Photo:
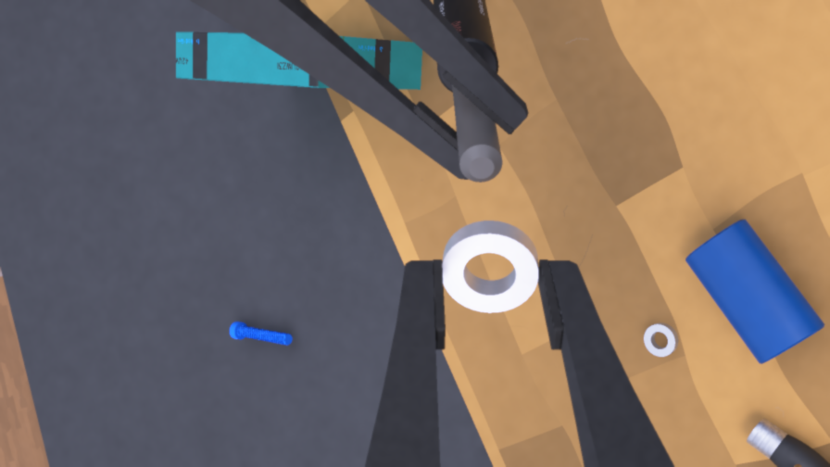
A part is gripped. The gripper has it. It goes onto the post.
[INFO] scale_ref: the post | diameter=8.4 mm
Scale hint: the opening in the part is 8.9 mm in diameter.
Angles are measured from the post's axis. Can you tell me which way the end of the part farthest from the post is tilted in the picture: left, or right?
Left
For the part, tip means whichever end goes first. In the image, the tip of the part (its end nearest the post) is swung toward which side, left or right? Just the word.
right
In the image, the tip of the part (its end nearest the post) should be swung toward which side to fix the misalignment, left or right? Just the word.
left
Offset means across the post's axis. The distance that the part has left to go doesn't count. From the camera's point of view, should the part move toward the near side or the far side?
Toward the near side.
